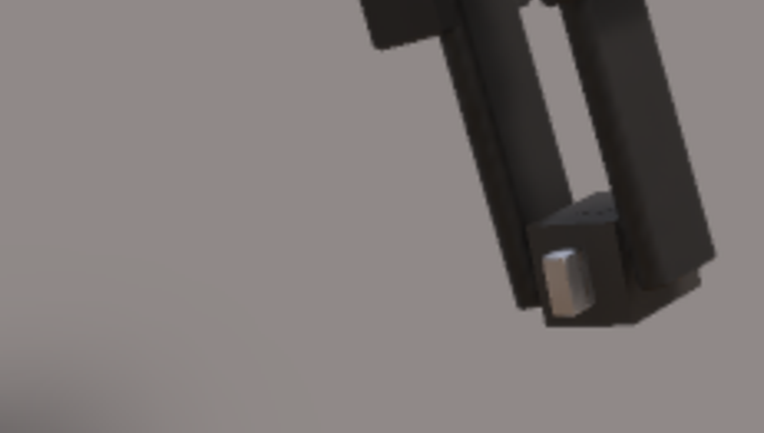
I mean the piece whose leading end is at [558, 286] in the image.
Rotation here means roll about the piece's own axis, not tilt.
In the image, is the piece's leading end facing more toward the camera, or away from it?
Toward

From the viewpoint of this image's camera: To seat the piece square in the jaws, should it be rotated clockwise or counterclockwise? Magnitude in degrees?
Counterclockwise, 6.0 degrees
